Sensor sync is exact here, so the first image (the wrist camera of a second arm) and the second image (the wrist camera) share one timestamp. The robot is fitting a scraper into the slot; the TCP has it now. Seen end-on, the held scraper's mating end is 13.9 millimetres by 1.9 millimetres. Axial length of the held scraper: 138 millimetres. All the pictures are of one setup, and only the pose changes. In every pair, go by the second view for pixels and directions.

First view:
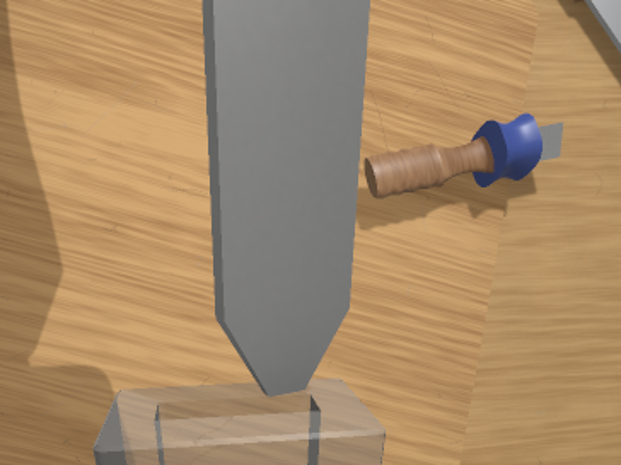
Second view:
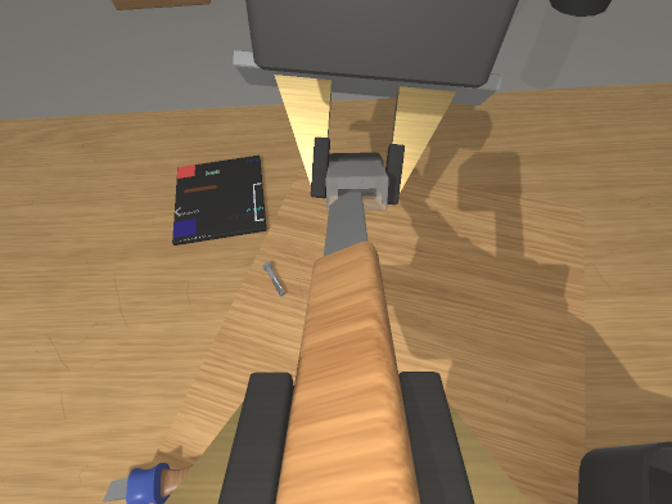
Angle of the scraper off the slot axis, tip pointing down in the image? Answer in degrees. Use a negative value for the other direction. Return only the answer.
-3
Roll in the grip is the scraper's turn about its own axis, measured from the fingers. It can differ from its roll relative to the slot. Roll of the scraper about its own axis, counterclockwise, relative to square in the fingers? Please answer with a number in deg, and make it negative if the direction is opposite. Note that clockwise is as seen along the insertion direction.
22
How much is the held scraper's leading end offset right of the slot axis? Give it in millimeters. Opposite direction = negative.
-5
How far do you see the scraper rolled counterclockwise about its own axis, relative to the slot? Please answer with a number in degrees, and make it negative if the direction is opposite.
22
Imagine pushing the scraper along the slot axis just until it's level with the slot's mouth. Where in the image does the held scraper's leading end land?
(345, 194)

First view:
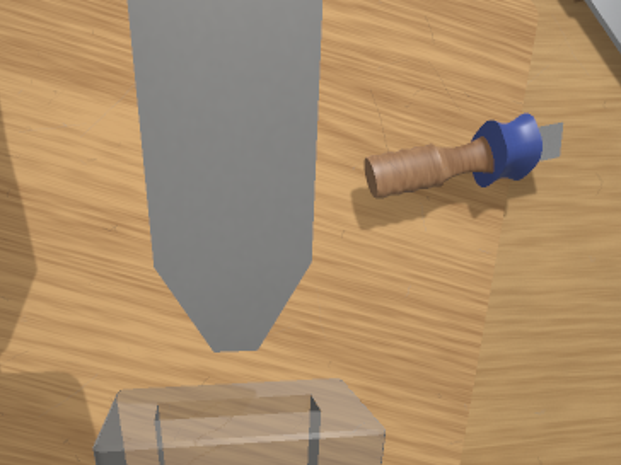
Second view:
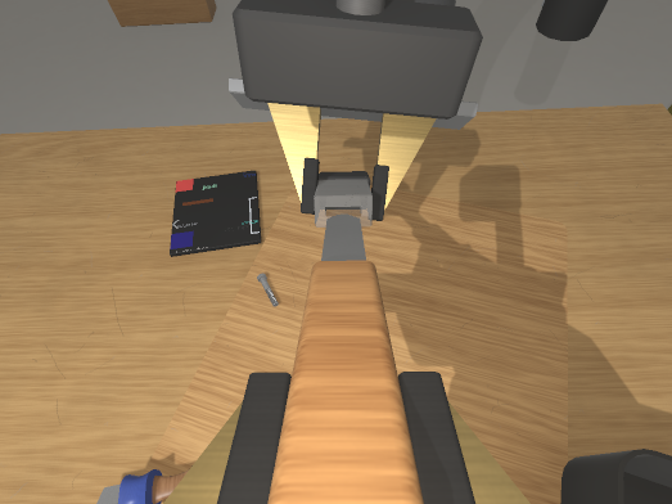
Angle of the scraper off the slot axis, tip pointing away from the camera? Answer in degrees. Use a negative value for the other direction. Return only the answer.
0
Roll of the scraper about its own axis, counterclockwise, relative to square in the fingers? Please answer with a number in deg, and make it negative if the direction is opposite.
0
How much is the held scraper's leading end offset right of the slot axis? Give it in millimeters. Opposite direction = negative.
0
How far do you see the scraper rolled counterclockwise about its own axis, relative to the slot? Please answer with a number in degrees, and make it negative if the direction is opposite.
0
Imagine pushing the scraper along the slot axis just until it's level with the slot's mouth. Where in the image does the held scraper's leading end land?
(343, 211)

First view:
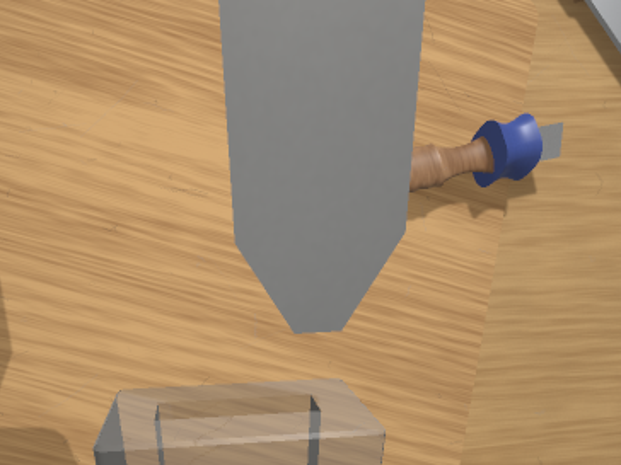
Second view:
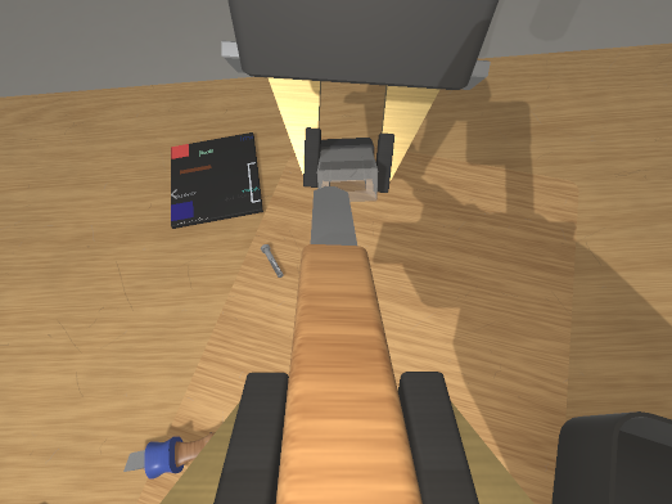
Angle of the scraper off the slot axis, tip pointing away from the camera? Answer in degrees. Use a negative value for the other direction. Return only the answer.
0
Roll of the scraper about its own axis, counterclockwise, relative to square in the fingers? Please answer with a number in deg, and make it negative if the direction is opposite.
-5
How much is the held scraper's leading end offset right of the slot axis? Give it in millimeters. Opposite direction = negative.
-7
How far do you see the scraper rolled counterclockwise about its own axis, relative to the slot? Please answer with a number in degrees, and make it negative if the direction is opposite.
-6
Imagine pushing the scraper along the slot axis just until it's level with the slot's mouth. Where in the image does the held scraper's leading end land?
(331, 181)

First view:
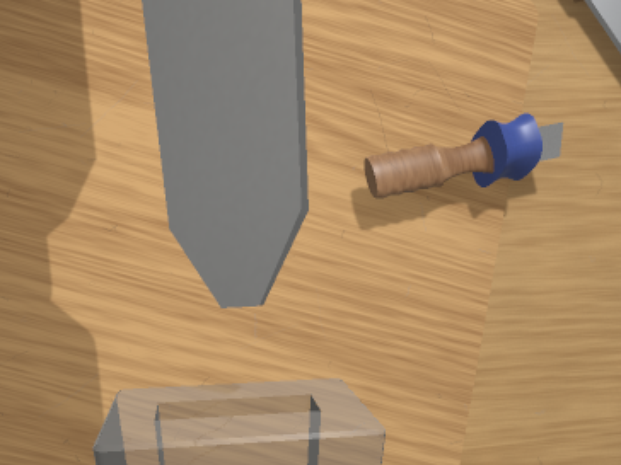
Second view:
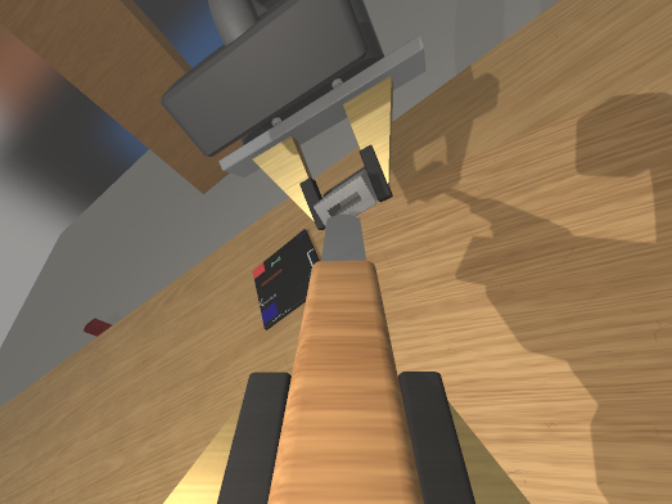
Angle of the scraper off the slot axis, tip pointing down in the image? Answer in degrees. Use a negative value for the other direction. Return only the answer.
-5
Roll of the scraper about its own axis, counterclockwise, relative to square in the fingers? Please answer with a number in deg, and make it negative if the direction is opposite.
0
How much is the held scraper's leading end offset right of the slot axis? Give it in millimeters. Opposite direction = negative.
1
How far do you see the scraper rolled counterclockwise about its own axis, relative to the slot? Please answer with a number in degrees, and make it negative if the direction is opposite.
-32
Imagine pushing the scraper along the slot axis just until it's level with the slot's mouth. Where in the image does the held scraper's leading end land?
(345, 211)

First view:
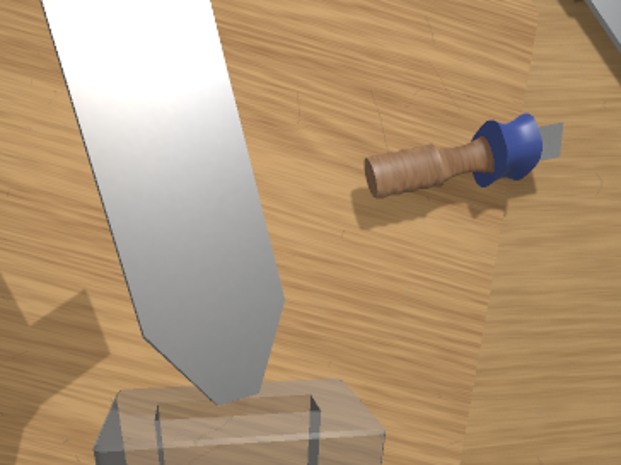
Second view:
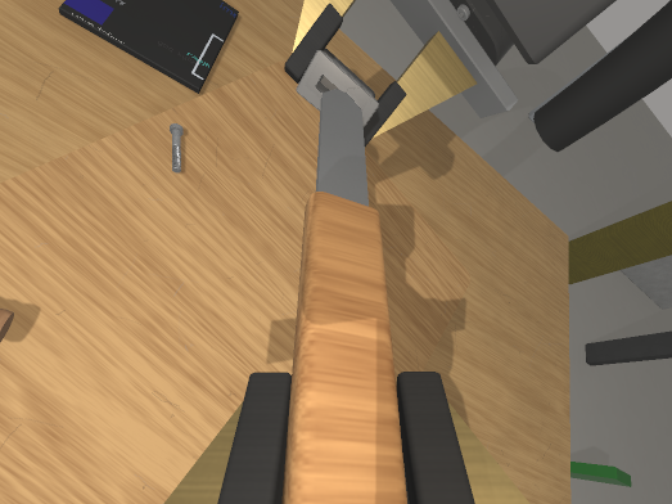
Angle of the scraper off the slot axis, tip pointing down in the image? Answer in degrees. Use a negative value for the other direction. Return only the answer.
-21
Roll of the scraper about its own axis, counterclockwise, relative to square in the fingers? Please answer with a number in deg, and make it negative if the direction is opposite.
-23
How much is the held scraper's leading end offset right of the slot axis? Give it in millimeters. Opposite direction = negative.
1
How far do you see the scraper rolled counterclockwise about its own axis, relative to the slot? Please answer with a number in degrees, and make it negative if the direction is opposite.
14
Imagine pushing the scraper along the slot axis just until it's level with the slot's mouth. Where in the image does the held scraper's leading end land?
(341, 92)
